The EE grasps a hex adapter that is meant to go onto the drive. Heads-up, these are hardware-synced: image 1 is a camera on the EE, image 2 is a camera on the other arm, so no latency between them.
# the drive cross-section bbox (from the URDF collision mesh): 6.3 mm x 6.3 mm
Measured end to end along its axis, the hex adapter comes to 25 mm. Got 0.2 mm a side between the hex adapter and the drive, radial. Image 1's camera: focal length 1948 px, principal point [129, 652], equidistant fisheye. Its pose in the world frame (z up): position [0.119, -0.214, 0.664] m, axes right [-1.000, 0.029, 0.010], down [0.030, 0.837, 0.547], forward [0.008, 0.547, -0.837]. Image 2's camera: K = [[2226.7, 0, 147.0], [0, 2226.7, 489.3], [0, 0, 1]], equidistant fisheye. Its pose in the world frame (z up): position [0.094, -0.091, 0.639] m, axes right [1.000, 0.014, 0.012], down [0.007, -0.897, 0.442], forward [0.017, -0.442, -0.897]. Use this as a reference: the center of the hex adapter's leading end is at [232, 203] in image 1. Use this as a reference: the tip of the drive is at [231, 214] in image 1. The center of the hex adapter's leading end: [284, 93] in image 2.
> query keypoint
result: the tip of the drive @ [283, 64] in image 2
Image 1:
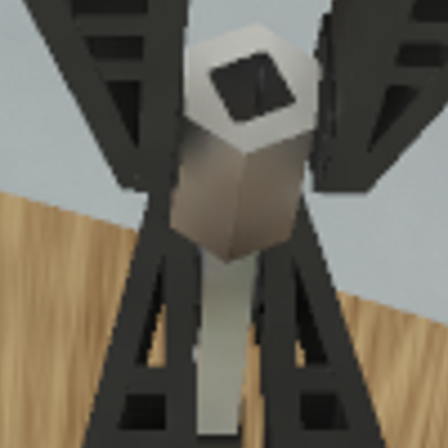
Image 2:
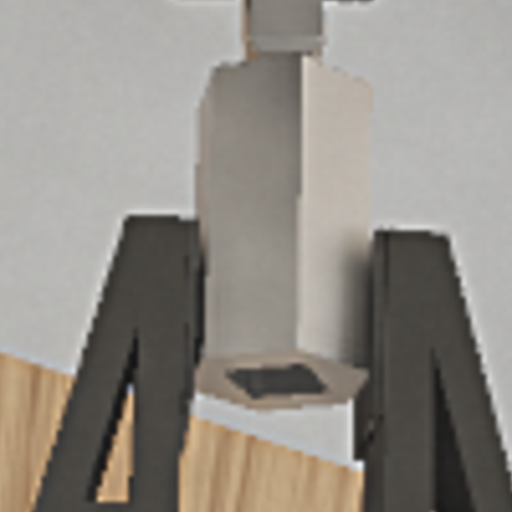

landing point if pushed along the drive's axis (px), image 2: [283, 65]
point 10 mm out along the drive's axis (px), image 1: [234, 174]
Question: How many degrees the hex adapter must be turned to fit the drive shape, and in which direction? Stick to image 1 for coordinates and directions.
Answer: 24° clockwise
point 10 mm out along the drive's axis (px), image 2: [286, 172]
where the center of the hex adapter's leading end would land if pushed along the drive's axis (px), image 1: [231, 213]
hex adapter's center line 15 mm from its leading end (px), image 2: [280, 262]
